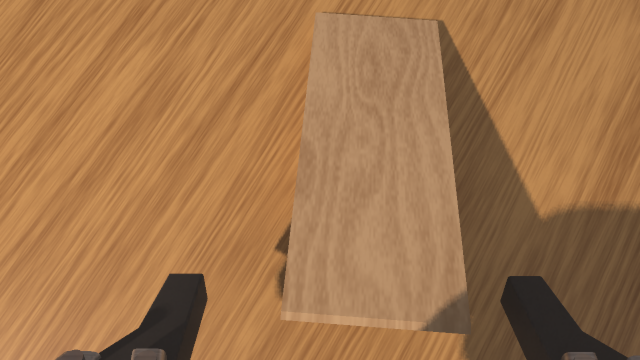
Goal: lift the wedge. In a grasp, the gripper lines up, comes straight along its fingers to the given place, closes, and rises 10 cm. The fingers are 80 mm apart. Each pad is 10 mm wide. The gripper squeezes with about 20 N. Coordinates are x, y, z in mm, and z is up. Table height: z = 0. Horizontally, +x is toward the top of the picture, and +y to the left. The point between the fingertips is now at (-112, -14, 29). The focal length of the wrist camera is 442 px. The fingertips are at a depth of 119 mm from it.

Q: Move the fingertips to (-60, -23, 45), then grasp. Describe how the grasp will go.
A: The fingers miss it, and close on air.
